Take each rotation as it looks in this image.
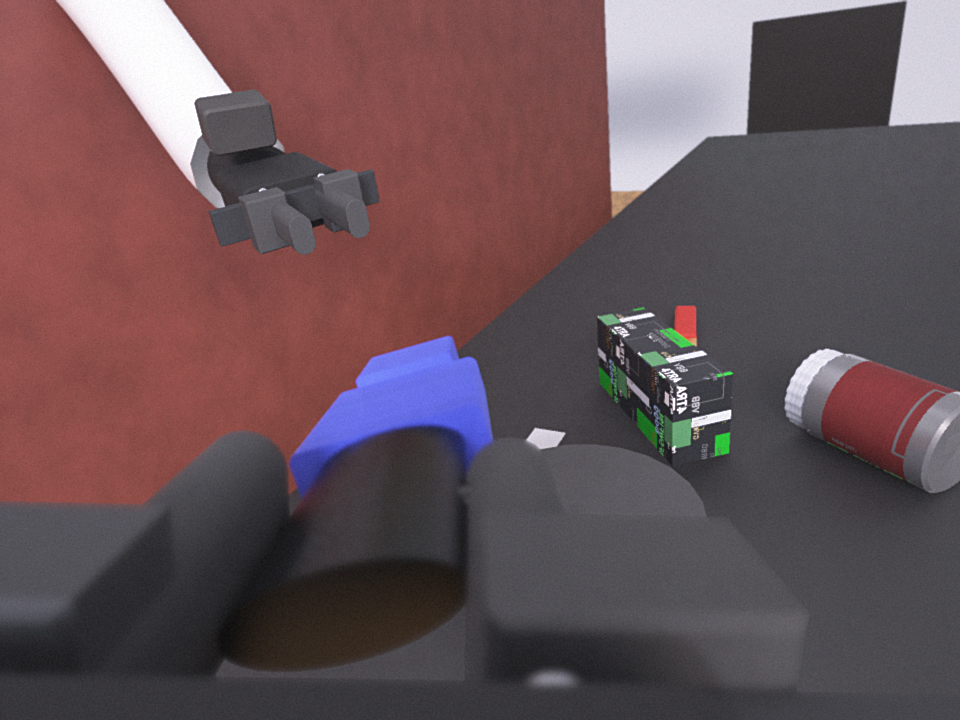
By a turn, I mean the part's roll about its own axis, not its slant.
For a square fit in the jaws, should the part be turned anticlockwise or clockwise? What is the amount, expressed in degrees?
18 deg clockwise
